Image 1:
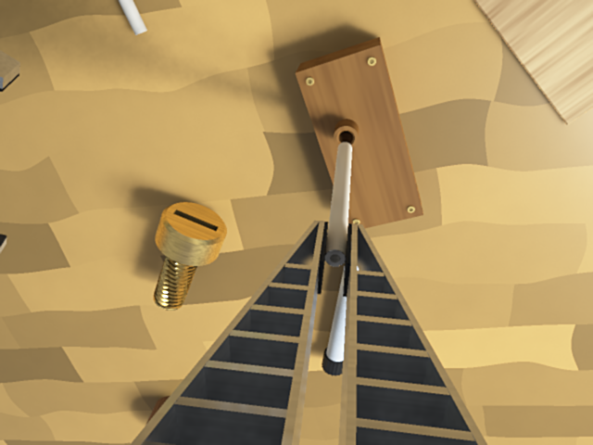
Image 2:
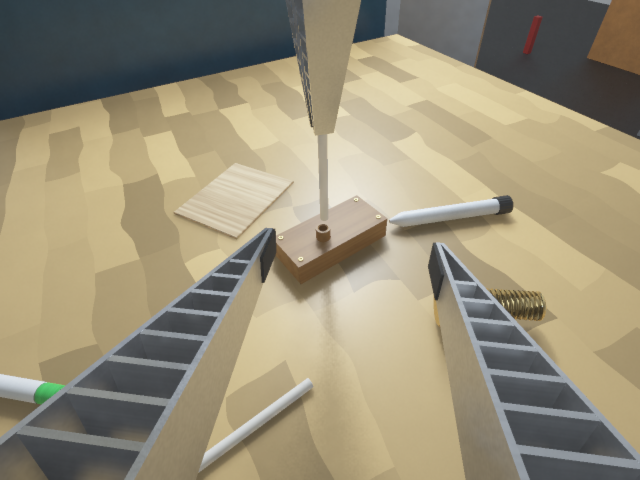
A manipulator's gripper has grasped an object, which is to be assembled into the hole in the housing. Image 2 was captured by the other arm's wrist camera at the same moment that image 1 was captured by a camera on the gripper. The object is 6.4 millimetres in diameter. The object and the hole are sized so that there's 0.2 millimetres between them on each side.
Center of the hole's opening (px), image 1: (345, 138)
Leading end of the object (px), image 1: (344, 148)
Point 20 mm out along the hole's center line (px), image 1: (344, 154)
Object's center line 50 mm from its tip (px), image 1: (340, 202)
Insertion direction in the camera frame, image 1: [0.13, -0.50, 0.86]
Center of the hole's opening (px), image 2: (323, 227)
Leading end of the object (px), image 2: (324, 218)
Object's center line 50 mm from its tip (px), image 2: (323, 162)
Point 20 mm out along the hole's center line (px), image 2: (322, 208)
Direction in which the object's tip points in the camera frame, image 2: [0.02, 0.73, 0.69]
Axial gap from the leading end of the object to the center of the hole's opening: 10 mm
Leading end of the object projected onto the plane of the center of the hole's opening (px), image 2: (324, 227)
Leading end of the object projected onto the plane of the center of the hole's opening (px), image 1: (345, 141)

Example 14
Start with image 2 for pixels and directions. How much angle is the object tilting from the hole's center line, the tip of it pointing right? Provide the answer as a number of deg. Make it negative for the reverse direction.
-1

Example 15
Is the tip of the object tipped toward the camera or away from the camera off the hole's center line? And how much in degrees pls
Toward, 1°

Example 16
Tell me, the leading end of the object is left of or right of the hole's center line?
Right

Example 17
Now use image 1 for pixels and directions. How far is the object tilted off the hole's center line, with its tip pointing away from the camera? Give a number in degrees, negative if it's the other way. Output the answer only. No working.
-1

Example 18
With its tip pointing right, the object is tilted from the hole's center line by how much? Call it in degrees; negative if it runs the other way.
-1

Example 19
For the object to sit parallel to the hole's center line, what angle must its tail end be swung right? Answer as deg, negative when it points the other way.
-1
